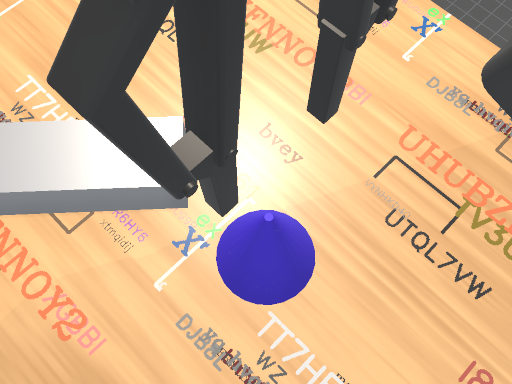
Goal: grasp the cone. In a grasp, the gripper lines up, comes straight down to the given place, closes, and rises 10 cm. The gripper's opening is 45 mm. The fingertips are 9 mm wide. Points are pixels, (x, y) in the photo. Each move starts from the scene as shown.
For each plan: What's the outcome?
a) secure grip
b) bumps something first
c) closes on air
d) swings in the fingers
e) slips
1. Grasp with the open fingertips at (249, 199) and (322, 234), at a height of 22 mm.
e
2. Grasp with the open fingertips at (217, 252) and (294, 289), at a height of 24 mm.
e
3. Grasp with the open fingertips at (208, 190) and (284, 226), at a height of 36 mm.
b
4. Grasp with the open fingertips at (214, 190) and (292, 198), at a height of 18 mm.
c
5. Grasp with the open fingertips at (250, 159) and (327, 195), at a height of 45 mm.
c
